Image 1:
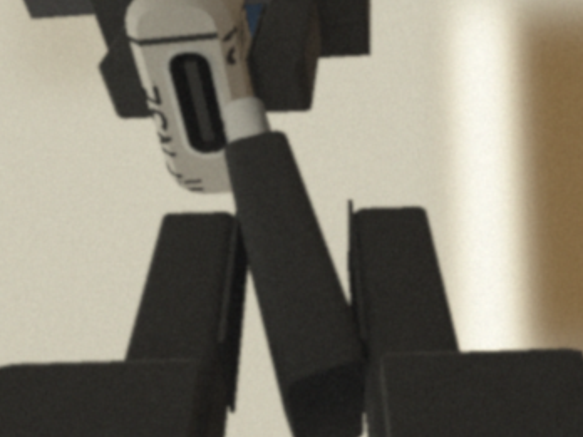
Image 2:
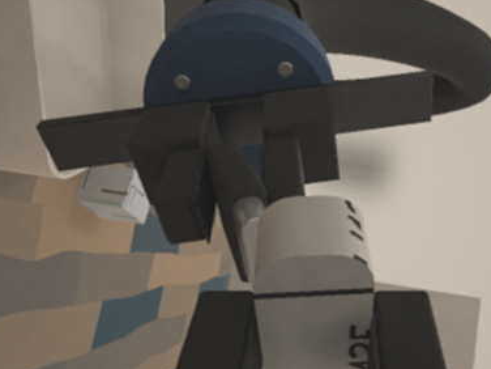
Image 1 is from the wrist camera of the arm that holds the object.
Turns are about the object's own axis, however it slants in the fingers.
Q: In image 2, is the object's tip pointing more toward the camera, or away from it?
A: toward
